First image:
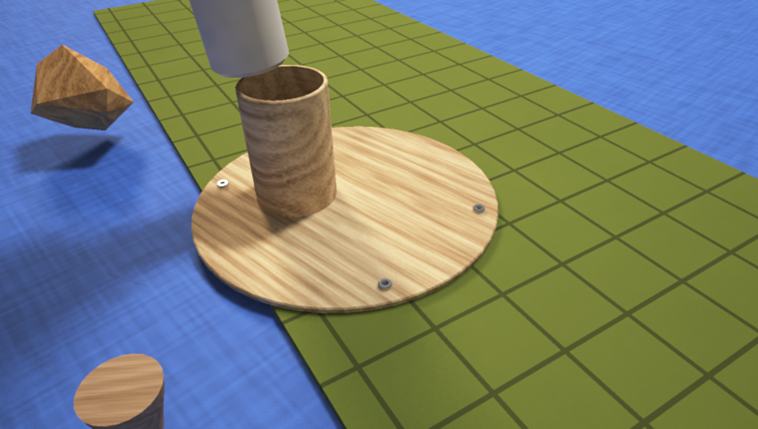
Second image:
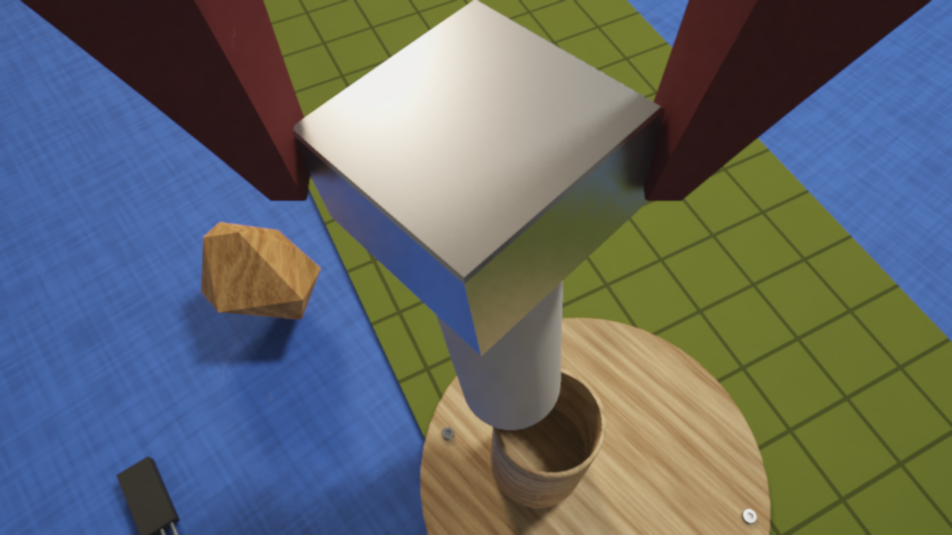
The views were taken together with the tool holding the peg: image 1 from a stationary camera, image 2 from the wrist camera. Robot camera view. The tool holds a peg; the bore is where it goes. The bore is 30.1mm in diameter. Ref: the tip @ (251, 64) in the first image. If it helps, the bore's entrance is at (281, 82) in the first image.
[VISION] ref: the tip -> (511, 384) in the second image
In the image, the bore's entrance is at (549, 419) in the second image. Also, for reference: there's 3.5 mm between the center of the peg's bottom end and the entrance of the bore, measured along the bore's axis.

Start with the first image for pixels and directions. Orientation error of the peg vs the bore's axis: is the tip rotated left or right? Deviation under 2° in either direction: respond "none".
Right
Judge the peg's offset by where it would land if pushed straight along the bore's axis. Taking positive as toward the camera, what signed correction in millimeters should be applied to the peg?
+10.9 mm
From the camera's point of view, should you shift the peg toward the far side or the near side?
The near side
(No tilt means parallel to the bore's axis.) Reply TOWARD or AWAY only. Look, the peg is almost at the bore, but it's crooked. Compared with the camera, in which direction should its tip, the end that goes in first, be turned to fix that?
AWAY
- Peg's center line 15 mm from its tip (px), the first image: (240, 22)
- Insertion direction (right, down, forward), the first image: [0.02, 0.80, 0.60]
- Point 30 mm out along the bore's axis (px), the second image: (561, 383)
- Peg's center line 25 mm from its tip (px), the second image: (505, 348)
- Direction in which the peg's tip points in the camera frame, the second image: [0.10, 0.52, 0.85]
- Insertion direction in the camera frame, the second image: [0.00, 0.50, 0.86]
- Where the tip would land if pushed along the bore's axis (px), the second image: (510, 388)
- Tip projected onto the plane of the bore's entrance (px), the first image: (253, 73)
